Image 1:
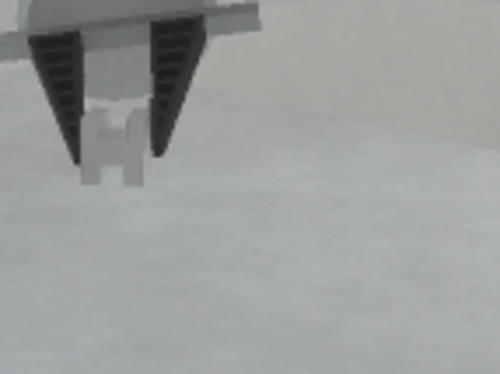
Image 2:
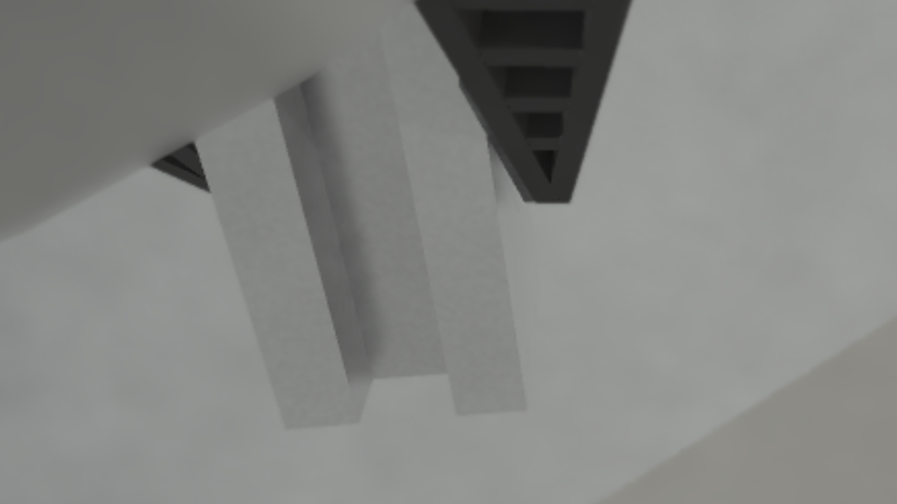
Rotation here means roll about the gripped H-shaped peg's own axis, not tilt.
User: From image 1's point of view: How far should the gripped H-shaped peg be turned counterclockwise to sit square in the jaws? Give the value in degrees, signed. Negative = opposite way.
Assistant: +8
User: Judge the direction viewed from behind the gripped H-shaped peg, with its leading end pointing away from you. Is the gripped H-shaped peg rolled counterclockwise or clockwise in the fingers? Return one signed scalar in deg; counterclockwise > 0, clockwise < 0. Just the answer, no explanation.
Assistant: +8
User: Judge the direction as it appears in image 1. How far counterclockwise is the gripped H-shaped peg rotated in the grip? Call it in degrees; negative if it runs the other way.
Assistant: -8
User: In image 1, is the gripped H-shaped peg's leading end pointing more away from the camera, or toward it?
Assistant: Toward
